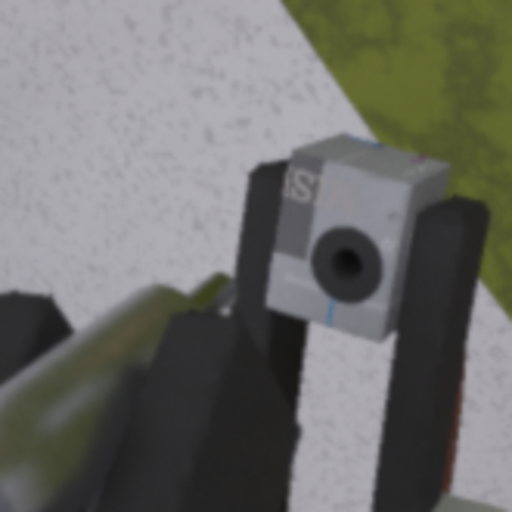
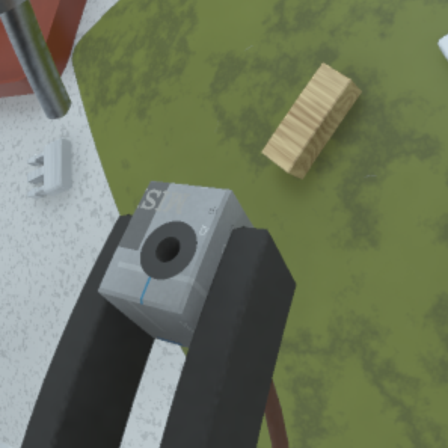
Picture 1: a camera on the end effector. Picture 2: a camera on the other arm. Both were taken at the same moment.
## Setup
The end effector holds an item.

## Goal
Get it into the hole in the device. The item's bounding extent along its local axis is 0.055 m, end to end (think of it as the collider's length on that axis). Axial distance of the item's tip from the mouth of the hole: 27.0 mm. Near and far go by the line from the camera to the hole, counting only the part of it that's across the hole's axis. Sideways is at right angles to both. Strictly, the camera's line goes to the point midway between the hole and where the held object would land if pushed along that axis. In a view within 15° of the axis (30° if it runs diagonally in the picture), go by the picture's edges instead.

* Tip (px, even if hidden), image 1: (222, 288)
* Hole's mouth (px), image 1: (346, 265)
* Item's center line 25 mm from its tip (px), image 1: (136, 362)
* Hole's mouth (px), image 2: (167, 249)
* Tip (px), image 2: (60, 111)
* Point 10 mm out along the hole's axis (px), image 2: (136, 211)
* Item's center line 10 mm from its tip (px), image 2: (31, 49)
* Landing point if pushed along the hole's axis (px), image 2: (149, 232)
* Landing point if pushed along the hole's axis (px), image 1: (315, 237)
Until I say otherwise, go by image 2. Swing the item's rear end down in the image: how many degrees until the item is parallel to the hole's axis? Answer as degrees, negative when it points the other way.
+6
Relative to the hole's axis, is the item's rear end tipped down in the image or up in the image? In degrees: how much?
6 degrees up
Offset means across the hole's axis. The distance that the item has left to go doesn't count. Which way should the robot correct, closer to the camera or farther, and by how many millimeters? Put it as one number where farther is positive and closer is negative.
-5.7 mm
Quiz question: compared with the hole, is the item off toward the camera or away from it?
Away from it
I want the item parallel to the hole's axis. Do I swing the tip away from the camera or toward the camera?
Toward
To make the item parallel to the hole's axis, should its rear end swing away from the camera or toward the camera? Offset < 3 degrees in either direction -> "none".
Away
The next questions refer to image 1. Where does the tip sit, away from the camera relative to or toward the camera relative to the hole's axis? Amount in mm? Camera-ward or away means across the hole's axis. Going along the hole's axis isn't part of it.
2.1 mm away
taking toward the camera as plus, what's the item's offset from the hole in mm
-2.1 mm
